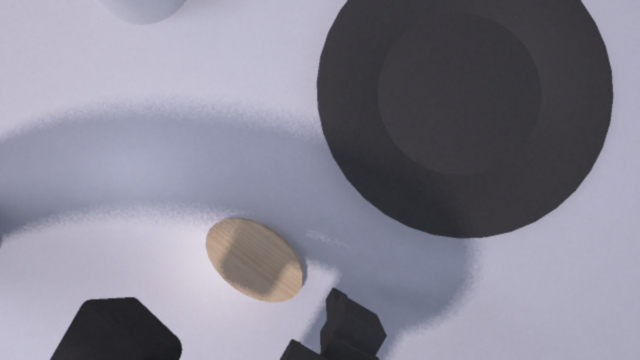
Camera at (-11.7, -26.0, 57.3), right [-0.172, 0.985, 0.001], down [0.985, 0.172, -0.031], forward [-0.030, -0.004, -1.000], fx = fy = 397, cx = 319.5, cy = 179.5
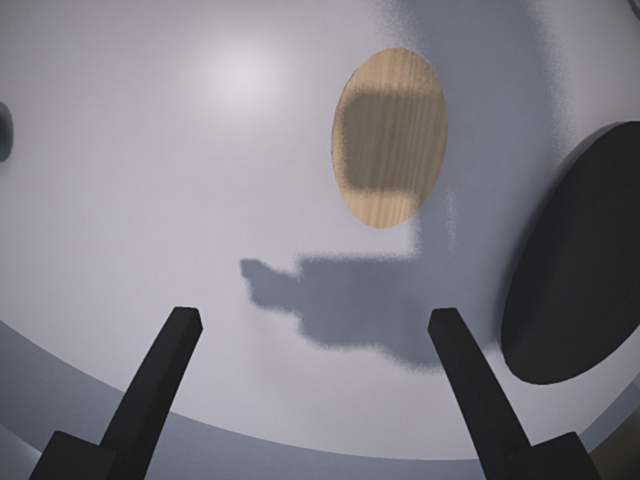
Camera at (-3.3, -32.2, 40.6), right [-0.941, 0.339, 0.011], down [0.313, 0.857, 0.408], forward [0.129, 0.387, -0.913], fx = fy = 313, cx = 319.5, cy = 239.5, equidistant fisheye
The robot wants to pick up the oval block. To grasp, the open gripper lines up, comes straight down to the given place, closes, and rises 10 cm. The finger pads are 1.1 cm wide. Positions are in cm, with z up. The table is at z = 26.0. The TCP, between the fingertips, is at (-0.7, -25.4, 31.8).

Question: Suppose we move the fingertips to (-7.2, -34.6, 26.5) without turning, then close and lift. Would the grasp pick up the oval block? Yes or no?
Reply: No

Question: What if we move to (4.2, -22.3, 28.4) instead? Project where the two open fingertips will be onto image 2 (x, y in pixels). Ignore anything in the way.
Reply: (176, 343) and (328, 350)

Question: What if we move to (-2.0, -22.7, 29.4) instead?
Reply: (269, 326) and (447, 322)
